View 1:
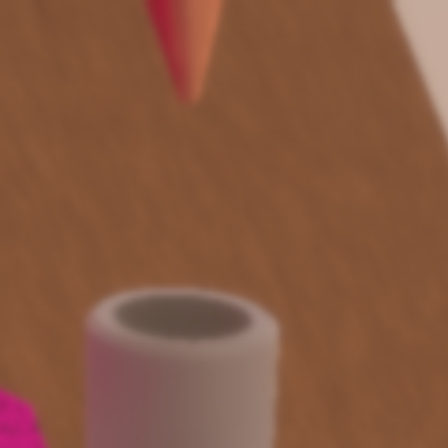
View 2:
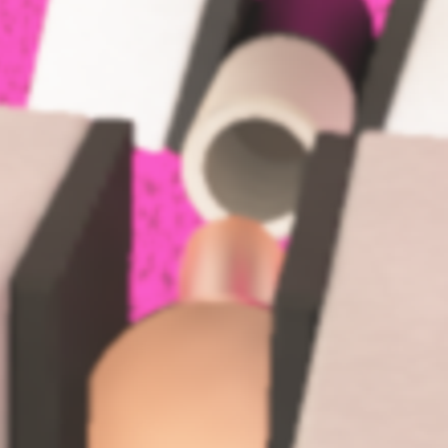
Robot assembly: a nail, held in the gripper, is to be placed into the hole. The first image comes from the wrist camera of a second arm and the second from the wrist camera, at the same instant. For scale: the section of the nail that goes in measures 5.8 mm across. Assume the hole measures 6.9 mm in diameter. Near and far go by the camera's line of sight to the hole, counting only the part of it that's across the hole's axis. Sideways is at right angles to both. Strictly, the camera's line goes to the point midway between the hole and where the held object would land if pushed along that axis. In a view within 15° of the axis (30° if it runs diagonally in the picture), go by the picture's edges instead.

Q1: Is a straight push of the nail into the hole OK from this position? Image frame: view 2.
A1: No. Swing the nail's rear end 4° to the left and 6° away from the viewer, pivoting on its tip. Then guide it straight in.
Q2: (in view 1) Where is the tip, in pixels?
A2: (188, 99)
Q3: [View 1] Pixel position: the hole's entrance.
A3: (183, 316)
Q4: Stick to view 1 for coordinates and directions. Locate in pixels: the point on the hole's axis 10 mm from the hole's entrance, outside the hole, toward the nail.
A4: (189, 110)
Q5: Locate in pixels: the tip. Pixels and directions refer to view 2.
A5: (236, 228)
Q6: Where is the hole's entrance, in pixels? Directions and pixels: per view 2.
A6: (257, 170)
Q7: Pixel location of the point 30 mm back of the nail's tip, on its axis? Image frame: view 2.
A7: (223, 379)
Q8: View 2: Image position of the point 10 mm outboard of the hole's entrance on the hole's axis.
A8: (237, 221)
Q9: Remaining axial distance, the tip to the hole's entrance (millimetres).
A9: 10.4 mm
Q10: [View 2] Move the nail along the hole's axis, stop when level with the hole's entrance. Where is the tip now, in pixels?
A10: (257, 174)
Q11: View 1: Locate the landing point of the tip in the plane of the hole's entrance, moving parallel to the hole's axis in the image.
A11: (182, 315)
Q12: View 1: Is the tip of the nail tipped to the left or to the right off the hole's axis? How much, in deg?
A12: Right, 5°
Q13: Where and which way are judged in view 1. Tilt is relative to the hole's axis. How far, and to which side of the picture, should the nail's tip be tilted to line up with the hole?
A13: 5° to the left
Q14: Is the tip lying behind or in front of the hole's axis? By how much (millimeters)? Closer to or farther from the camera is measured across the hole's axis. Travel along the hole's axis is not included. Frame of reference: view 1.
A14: Behind, 0.3 mm
